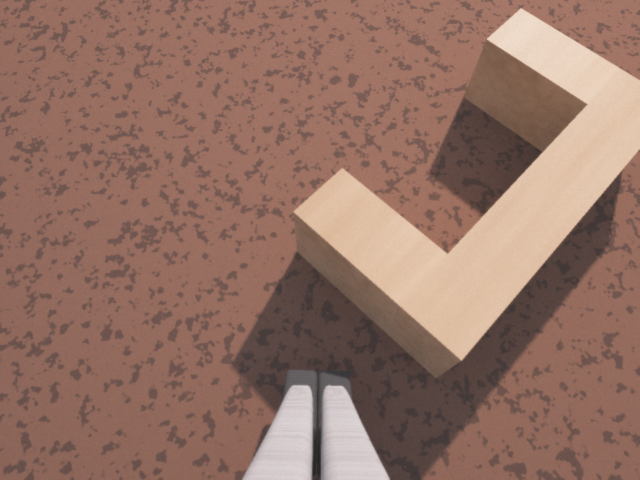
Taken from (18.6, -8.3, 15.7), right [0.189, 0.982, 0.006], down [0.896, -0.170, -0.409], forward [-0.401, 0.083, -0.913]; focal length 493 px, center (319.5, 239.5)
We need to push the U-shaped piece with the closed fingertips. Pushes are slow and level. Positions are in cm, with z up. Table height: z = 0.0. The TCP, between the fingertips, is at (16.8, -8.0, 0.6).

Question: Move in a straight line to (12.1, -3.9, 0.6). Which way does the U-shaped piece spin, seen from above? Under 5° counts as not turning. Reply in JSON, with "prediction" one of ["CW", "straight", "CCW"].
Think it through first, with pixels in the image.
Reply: The push goes from (317, 391) to (409, 226).
In the image, it goes mostly up.
The center of mass is at (500, 193). Projected to the push's height, it's at (491, 205).
The push's line passes left of the center of mass.
Pushing up, left of the center of mass, turns it clockwise.
Answer: {"prediction": "CW"}
